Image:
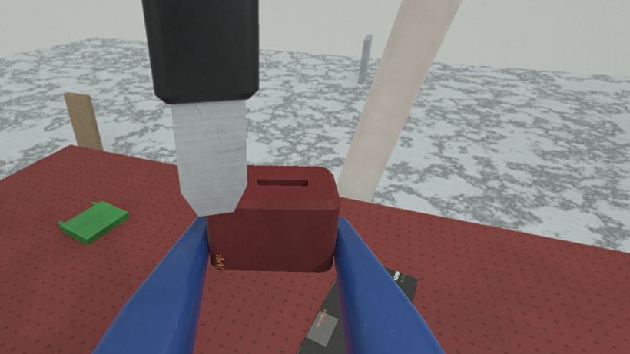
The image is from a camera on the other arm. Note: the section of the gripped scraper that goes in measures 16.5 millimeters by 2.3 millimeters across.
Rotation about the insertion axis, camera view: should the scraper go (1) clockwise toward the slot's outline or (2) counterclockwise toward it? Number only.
1
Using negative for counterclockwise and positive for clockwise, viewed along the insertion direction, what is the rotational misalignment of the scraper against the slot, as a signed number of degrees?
-16°
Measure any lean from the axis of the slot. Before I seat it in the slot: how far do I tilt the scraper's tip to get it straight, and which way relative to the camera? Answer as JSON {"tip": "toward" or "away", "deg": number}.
{"tip": "away", "deg": 3}
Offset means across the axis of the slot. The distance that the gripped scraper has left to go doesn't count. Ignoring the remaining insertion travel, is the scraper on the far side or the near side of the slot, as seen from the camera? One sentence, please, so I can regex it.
It is on the near side.
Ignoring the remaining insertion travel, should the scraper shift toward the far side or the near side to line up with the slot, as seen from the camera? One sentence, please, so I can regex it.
It should shift toward the far side.
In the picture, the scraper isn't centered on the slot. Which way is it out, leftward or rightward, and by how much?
Leftward, 19.9 mm
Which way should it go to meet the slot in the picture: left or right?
Right
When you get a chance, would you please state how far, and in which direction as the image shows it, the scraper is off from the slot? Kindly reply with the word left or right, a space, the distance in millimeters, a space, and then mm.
left 19.9 mm
